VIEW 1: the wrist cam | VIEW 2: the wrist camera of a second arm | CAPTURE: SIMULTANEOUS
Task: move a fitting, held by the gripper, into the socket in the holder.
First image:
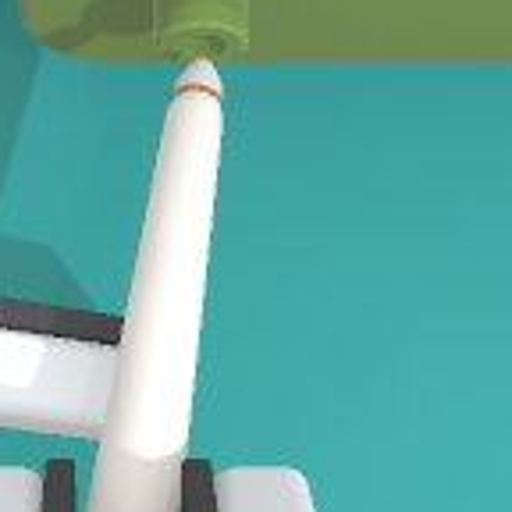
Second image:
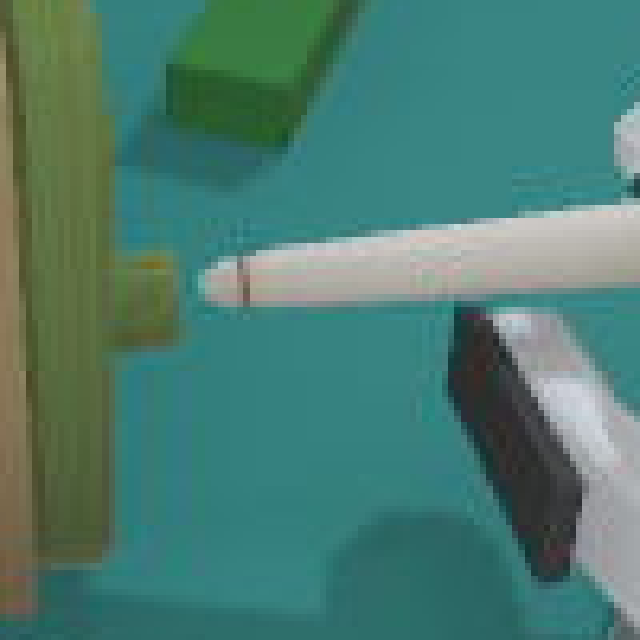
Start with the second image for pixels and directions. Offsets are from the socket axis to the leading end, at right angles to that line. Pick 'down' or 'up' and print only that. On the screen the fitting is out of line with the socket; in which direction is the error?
up
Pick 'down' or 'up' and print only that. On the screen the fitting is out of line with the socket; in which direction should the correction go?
down
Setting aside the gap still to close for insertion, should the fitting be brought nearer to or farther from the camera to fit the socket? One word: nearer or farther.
farther
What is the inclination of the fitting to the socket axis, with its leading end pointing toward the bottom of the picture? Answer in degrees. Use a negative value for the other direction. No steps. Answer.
1
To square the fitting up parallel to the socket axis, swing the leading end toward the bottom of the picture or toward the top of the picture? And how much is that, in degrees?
up, 1°
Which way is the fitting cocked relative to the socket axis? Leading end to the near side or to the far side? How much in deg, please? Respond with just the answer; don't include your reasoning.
far side, 13°
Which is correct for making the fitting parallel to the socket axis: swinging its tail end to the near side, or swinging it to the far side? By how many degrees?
far side, 13°
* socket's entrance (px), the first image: [201, 47]
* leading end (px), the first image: [202, 65]
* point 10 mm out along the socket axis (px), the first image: [202, 150]
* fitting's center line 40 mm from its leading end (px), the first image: [138, 476]
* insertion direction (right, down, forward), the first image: [0.00, -0.98, 0.18]
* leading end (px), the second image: [200, 286]
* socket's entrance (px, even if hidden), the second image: [173, 298]
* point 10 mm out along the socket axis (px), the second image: [287, 289]
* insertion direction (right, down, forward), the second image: [-1.00, 0.08, -0.04]
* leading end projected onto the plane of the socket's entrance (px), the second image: [174, 288]
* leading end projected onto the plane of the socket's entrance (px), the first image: [202, 41]
